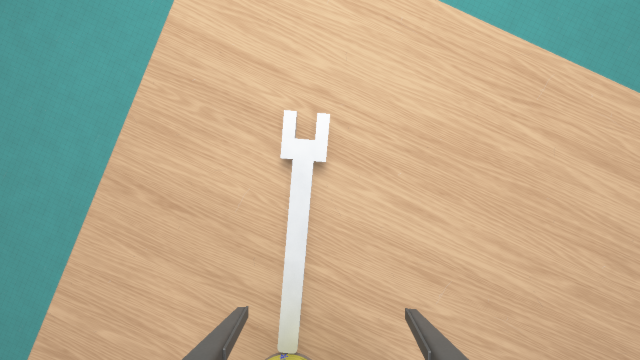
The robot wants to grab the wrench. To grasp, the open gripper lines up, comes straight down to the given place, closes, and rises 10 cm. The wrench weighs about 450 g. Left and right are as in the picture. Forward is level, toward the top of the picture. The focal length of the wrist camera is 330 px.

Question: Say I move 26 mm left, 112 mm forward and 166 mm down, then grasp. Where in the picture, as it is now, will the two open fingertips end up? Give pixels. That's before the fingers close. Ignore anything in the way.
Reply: [260, 117] and [337, 116]

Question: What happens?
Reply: It swings in the fingers, since they grip too far from its center of mass.

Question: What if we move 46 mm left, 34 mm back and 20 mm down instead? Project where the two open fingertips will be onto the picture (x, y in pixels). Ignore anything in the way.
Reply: [172, 354] and [307, 356]

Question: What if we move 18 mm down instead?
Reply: [256, 295] and [396, 296]

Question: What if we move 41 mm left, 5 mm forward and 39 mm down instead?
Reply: [194, 271] and [318, 272]

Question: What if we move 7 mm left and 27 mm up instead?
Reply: [213, 343] and [402, 345]

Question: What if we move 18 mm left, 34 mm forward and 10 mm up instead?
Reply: [201, 244] and [370, 245]

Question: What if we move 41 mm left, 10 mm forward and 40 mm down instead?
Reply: [194, 262] and [317, 263]

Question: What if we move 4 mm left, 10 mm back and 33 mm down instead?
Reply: [254, 302] and [382, 303]

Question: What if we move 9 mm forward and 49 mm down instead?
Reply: [267, 260] and [386, 261]
